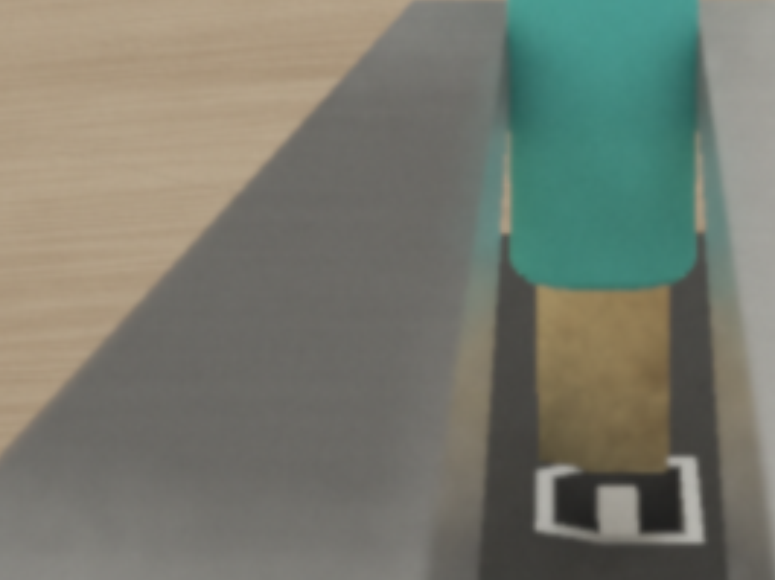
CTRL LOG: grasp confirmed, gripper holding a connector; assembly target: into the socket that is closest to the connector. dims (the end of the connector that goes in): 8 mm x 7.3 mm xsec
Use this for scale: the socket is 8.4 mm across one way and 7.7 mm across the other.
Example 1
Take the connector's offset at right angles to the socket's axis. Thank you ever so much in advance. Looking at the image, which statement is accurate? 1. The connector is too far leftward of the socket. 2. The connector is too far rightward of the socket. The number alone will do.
1

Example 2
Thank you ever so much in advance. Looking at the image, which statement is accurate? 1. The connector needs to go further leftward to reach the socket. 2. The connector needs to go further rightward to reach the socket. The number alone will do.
2

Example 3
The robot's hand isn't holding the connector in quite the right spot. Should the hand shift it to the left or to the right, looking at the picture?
It should shift it to the right.
